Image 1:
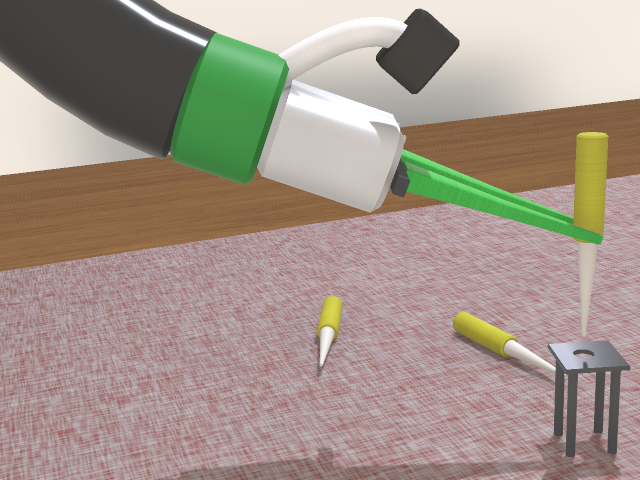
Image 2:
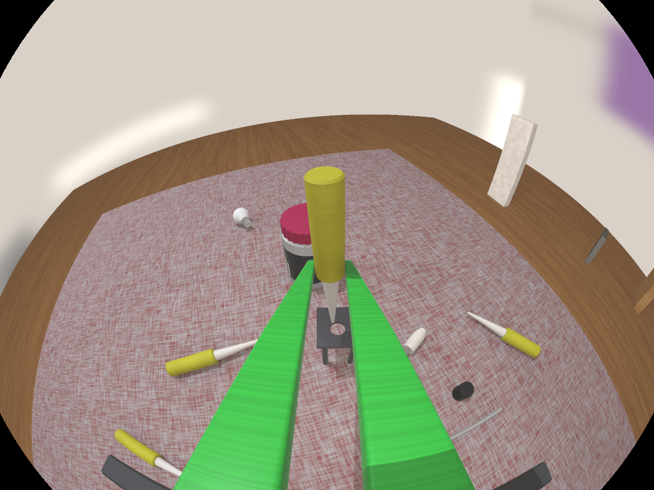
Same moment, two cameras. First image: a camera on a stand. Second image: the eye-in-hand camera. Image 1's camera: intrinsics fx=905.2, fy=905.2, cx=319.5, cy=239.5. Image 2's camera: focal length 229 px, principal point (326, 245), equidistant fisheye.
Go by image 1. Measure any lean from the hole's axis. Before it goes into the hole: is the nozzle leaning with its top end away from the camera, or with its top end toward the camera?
away
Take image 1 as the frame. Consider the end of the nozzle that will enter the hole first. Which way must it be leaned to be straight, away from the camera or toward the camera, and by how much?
Away from the camera, 3°
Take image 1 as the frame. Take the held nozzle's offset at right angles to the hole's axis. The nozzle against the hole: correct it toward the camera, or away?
toward the camera
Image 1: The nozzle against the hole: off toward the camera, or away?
away
